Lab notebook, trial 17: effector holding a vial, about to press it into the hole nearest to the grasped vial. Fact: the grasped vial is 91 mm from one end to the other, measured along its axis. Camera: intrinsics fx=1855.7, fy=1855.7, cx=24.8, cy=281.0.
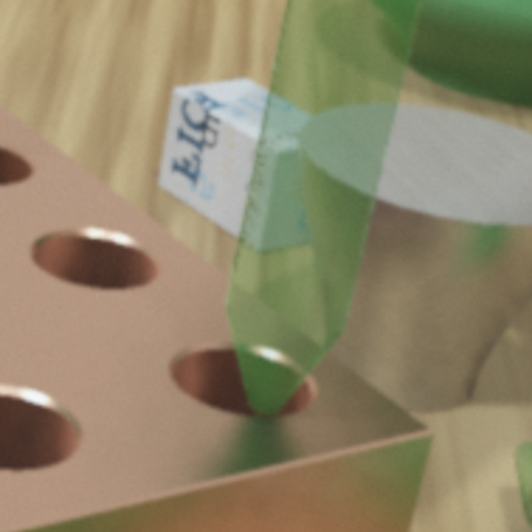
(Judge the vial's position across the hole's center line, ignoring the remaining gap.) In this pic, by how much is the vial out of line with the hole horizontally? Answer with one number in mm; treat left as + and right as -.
-3.0 mm

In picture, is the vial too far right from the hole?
Yes

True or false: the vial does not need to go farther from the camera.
False
